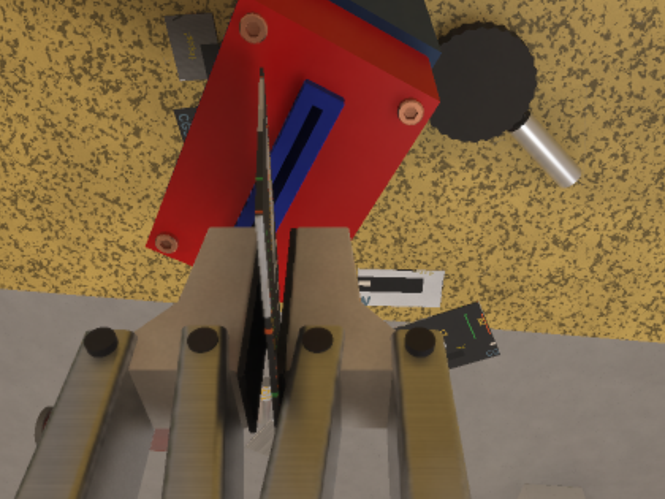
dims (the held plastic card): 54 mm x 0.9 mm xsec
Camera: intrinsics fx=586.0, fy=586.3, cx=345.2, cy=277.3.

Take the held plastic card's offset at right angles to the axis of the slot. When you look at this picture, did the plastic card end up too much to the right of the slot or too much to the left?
left
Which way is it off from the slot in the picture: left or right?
Left
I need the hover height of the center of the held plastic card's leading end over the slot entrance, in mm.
3.4 mm
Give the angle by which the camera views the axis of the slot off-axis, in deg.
31°
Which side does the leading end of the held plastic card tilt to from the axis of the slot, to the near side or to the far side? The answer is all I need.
Far side
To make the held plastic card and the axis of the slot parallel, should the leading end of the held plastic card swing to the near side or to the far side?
Near side
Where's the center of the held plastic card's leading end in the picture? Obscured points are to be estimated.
(269, 174)
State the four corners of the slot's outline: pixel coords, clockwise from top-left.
(312, 104), (323, 110), (241, 268), (232, 264)
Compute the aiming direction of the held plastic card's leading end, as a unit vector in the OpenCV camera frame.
[-0.12, -0.51, 0.85]
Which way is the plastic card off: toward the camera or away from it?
Toward the camera, 7.7 mm.
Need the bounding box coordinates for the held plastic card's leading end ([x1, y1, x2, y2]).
[260, 72, 277, 259]
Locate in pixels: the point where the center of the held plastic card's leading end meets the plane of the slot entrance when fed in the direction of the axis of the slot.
(271, 168)
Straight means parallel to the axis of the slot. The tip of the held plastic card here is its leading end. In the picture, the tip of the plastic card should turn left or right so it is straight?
right
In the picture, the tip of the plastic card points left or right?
left
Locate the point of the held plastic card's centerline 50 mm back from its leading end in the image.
(271, 267)
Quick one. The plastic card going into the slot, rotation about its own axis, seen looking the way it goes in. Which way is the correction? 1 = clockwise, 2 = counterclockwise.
1
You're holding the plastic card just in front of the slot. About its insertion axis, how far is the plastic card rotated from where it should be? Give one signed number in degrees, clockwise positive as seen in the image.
-28°
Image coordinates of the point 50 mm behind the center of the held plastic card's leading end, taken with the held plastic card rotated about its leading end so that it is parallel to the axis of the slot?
(236, 294)
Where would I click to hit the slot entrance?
(273, 194)
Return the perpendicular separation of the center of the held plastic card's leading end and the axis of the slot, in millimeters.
8.0 mm
